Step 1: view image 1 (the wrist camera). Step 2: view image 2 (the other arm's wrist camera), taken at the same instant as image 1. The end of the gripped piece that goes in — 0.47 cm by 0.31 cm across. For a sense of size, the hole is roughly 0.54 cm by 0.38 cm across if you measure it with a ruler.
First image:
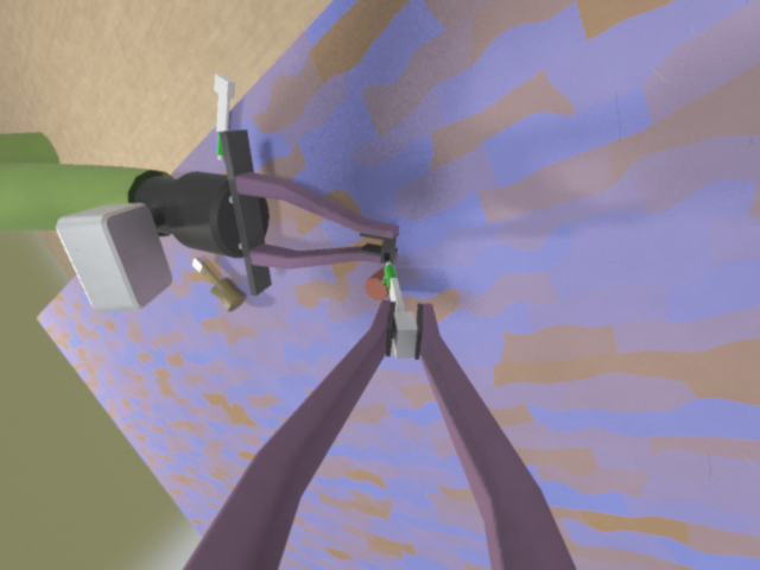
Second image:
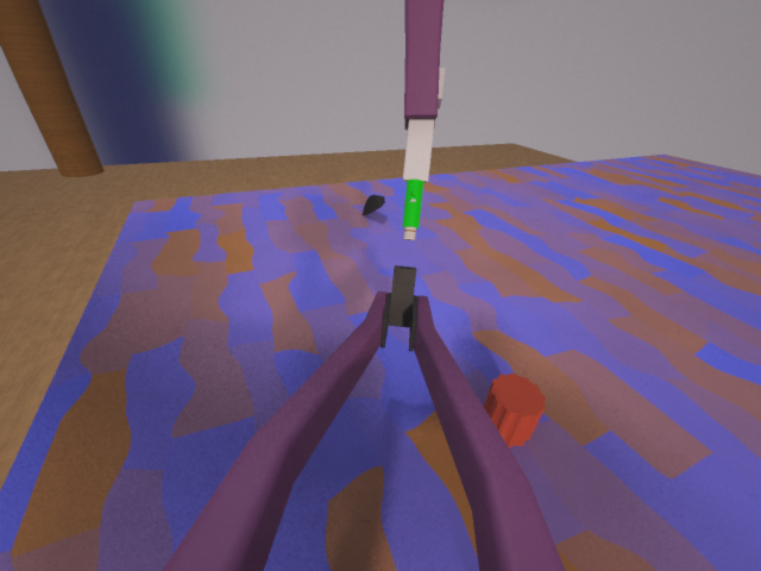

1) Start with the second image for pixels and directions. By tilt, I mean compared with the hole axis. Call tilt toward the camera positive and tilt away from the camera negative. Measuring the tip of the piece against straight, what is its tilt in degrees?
+11°

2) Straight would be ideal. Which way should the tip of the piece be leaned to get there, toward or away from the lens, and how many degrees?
Away from the lens, 11°

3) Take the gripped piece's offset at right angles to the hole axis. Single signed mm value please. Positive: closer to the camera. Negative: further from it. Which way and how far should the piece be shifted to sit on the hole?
2.0

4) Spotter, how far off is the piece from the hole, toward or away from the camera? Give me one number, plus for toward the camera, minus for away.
-2.0 mm
